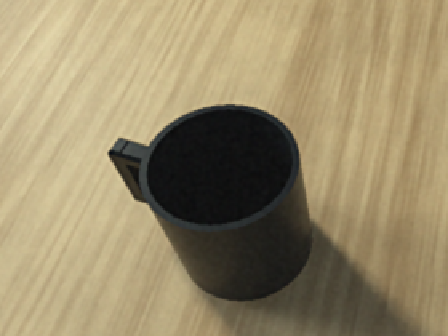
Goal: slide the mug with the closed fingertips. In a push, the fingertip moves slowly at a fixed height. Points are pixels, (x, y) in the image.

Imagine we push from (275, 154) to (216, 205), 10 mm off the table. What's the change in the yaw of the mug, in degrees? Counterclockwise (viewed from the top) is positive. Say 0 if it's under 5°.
24
